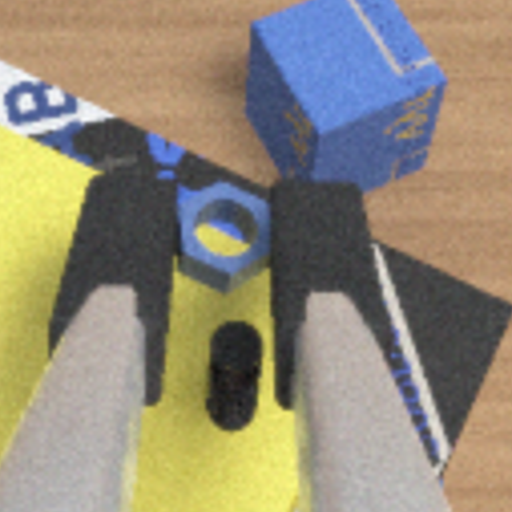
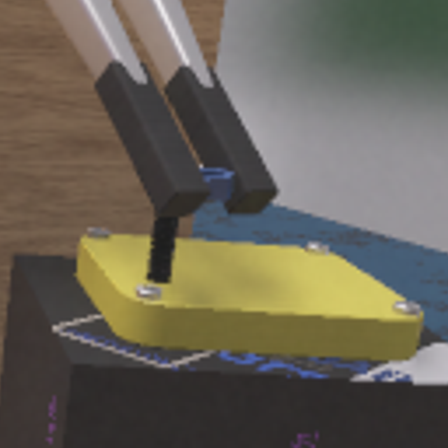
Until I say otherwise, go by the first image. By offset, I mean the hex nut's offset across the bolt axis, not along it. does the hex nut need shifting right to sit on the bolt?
yes
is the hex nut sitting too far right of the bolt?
no
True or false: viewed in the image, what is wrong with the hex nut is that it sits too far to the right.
False
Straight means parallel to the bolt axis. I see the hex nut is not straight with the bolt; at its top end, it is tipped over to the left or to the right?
It is tipped to the right.
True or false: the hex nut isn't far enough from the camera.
False
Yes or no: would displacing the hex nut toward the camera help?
Yes
